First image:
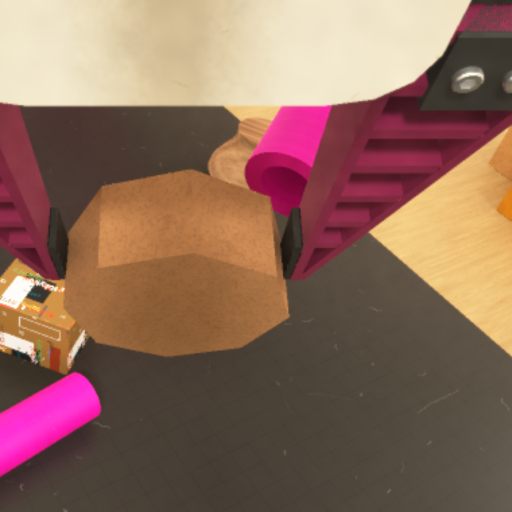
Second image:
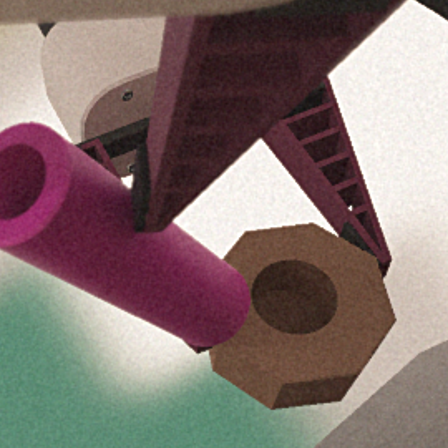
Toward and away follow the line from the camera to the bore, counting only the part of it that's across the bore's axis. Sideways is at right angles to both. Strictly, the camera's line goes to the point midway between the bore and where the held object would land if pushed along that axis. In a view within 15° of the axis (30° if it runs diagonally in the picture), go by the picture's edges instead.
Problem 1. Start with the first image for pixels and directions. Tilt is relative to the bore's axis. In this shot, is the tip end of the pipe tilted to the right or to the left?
It's tilted to the left.
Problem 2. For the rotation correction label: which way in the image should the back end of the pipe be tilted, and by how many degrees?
Left, 29°
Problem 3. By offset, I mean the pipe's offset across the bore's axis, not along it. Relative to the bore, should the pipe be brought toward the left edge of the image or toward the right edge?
It should be brought toward the left edge.
